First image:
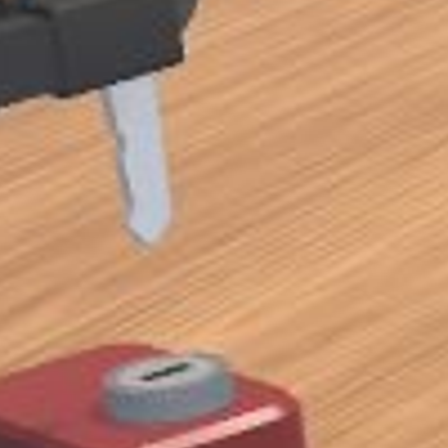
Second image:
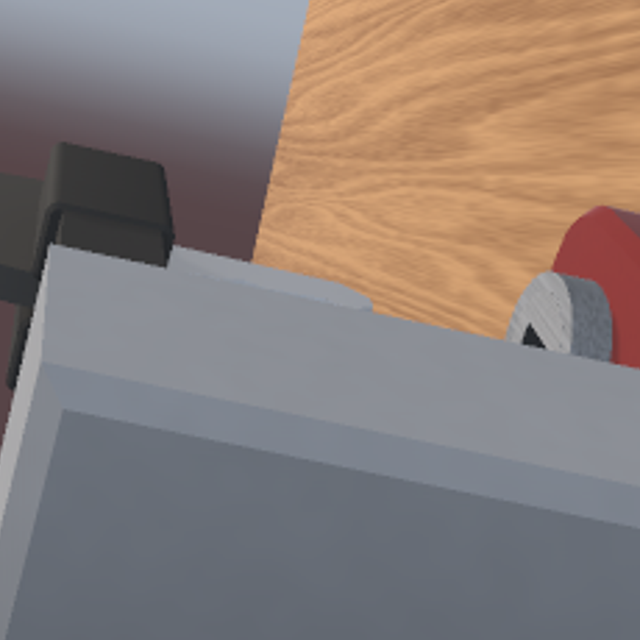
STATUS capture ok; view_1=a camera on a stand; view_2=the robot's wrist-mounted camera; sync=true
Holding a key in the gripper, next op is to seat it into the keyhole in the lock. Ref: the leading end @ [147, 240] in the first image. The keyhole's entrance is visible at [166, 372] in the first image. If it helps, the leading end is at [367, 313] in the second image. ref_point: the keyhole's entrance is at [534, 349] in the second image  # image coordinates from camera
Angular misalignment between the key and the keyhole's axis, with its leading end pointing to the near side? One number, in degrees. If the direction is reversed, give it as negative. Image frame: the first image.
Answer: 0
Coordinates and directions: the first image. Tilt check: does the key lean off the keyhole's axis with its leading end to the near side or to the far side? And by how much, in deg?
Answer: 0 deg
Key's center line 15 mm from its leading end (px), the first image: [132, 129]
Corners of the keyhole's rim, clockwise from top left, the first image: [136, 377], [183, 363], [195, 367], [149, 381]
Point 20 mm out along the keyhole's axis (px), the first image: [145, 227]
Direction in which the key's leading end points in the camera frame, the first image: [0.13, 0.94, 0.31]
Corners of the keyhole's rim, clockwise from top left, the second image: [529, 321], [550, 353], [539, 379], [519, 346]
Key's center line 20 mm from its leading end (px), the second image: [184, 272]
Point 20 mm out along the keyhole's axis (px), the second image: [351, 309]
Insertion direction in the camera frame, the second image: [0.98, 0.22, 0.03]
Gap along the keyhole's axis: 18 mm
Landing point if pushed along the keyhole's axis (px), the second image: [534, 350]
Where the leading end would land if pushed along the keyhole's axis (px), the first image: [166, 372]
